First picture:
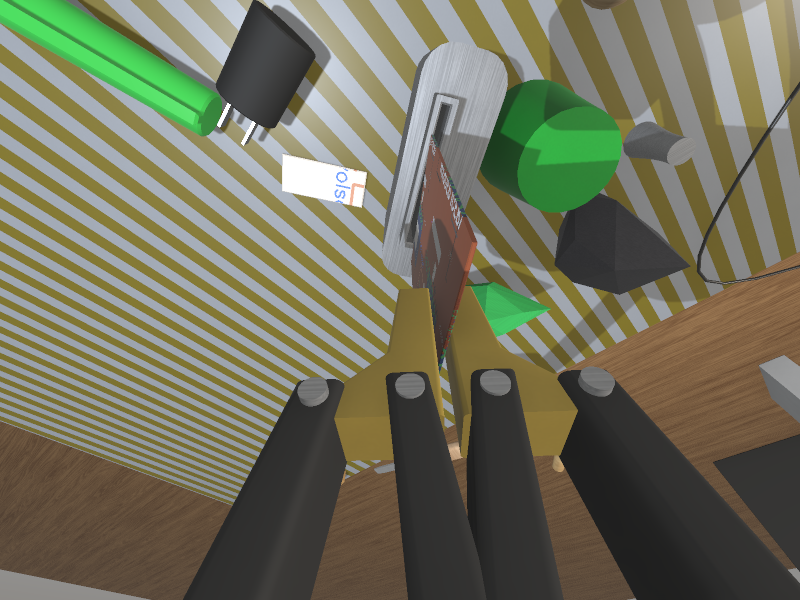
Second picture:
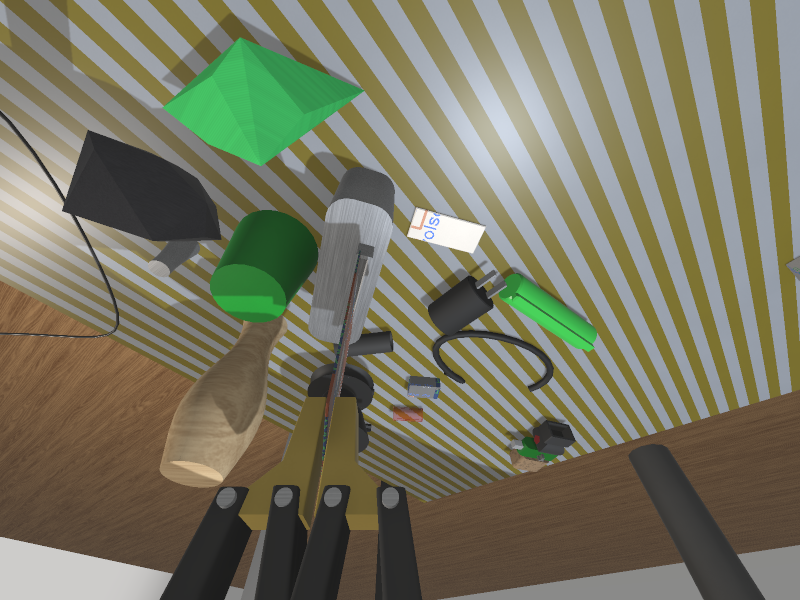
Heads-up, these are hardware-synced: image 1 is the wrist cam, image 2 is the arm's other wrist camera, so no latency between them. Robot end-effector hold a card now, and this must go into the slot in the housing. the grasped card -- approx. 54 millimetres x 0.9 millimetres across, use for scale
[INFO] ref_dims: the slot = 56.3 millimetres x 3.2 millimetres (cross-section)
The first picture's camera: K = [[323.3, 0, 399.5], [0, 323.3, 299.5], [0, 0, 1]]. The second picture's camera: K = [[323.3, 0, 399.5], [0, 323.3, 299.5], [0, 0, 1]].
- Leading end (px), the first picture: (420, 205)
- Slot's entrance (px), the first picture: (425, 182)
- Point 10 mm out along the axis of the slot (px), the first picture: (427, 189)
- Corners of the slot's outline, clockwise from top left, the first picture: (442, 104), (450, 106), (412, 243), (406, 242)
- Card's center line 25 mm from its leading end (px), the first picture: (424, 231)
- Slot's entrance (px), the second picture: (352, 302)
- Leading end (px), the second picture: (354, 295)
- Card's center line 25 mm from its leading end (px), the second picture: (348, 326)
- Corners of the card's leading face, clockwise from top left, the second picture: (359, 252), (360, 252), (351, 331), (349, 330)
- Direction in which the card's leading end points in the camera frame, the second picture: [0.00, -0.60, 0.80]
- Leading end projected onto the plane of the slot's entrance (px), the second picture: (355, 290)
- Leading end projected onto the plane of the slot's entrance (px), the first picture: (420, 201)

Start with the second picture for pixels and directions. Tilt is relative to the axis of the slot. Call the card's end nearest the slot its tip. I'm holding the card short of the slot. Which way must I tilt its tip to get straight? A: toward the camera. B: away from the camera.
A

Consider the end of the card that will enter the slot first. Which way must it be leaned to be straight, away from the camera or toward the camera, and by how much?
Toward the camera, 2°

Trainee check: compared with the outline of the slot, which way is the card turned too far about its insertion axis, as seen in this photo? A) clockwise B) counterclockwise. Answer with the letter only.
B

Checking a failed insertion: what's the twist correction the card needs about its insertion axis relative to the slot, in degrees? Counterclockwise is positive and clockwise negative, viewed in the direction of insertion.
-6°

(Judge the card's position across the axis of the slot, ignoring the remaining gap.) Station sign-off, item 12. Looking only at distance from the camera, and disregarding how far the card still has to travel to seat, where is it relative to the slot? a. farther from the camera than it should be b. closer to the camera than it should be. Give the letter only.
b

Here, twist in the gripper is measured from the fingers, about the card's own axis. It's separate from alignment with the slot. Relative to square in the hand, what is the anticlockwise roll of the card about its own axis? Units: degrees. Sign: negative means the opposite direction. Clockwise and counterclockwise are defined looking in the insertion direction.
-10

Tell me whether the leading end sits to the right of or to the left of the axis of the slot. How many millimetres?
0.5 mm right

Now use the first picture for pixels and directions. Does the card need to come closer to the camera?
Yes.
